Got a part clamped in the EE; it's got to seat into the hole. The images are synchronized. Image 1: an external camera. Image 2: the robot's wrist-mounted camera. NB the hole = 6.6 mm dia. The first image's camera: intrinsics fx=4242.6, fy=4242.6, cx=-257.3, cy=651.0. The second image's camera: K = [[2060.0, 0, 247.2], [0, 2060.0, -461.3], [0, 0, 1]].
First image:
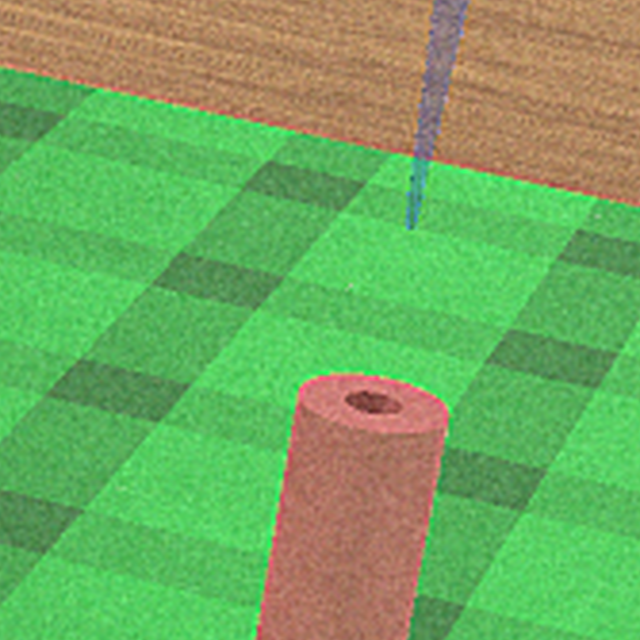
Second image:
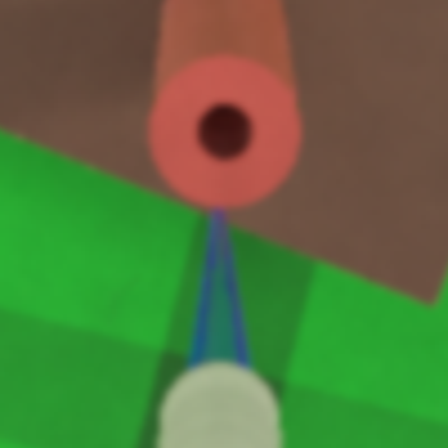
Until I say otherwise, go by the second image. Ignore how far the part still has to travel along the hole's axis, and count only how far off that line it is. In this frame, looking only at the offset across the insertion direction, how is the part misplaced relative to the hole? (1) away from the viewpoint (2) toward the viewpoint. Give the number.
1

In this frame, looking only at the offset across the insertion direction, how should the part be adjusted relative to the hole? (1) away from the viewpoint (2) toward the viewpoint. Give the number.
2

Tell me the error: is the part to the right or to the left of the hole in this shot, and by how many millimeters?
To the left, 0.7 millimeters

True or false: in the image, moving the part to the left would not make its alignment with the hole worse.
False

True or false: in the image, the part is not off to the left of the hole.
False
